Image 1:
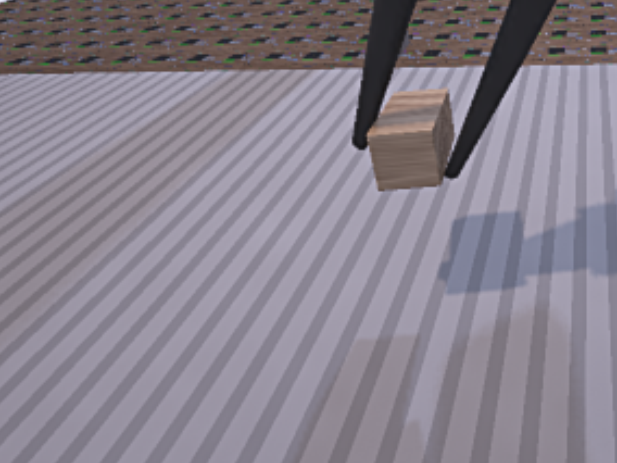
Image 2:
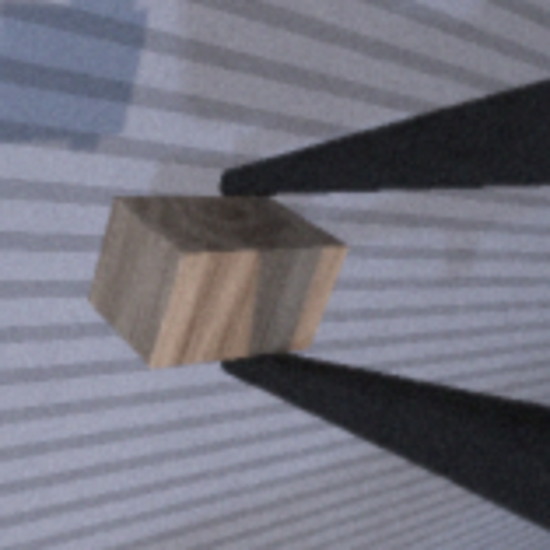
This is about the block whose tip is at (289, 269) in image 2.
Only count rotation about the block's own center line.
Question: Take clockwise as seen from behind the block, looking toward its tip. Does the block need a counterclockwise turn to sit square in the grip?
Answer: Yes

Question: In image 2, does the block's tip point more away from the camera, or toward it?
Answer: Away

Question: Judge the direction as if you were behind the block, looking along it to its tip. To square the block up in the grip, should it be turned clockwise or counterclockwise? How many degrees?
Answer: Counterclockwise, 26°
